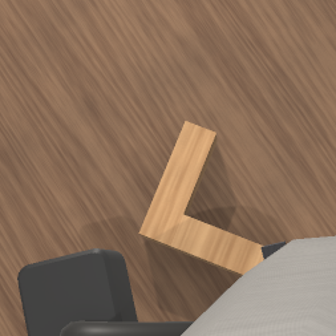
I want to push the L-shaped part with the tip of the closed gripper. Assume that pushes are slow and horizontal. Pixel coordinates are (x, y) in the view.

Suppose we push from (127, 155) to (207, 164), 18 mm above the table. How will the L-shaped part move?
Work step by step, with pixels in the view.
In the view, it goes mostly right.
The center of mass is at (201, 216).
The push's line passes above the center of mass.
Pushing right, above the center of mass, turns it clockwise.
Answer: It slides, and turns clockwise by about 25° (seen from above).
